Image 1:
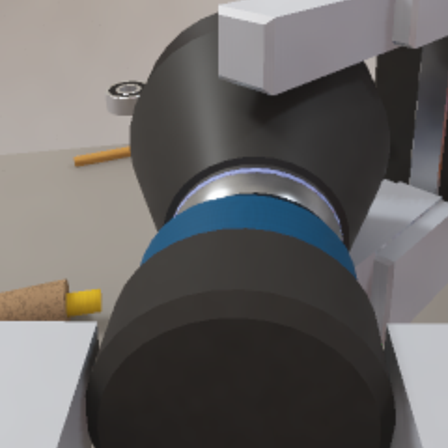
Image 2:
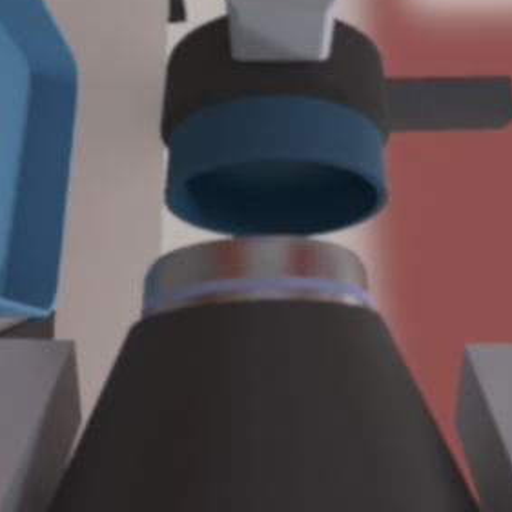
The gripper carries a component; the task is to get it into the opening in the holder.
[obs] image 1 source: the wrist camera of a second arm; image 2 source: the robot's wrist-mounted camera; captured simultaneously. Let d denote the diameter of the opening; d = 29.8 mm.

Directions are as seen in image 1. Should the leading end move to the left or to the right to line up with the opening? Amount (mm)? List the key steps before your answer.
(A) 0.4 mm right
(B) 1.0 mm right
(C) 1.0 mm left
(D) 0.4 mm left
Leading end at (254, 267), opening at (247, 292)
Gap along the axis ≈ 9.6 mm
Pushed straight in, it lands at (252, 308)
Its miss has a component of 6.5 px to the right
Scale that way ≈ 6.8 px/mm
Offset = 6.5 / 6.8 = 1.0 mm
Answer: C
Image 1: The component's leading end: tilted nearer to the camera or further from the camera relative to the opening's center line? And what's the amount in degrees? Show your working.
Leading end at (254, 267)
50 mm back along its center line: (259, 130)
If it were straight, that would be at (261, 136)
The difference has a component of 6.3 px nearer to the camera
At about 3.87 px/mm, that's 6.3 / 3.87 = 1.6 mm
Its tail end leans asin(1.6 / 50) = 2° that way, so its leading end points further from the camera
Answer: Further, 2 deg
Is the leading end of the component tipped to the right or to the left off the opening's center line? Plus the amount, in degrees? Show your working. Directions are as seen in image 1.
Leading end at (254, 267)
50 mm back along its center line: (259, 130)
If it were straight, that would be at (261, 136)
The difference has a component of 1.7 px to the left
At about 4.23 px/mm, that's 1.7 / 4.23 = 0.4 mm
Its tail end leans asin(0.4 / 50) = 0° that way
Answer: 0 deg
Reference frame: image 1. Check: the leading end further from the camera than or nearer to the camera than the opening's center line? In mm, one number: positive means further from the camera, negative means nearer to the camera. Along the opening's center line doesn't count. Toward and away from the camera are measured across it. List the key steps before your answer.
Image 1: leading end at (254, 267), opening at (247, 292)
Image 2: leading end at (256, 269), opening at (276, 203)
Let g be the gap along the axis, d the offset away from image 1's camera, and s the offset to the right in image 1
s ≈ 1.0 mm
In image 1 it looks 3.8 mm out along the axis: 0.62 g - 0.79 d + 0.01 s = 3.8
In image 2 it looks 8.7 mm out along the axis: 0.93 g + 0.01 d - 0.36 s = 8.7
Solving: g = 9.7 mm, d = 2.8 mm
Answer: 2.8
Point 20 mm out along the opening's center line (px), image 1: (252, 217)
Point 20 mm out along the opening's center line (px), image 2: (277, 352)
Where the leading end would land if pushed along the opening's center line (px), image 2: (256, 201)
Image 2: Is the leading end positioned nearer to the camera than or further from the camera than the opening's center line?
Nearer
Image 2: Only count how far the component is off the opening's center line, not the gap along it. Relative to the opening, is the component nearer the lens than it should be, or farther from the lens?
Nearer
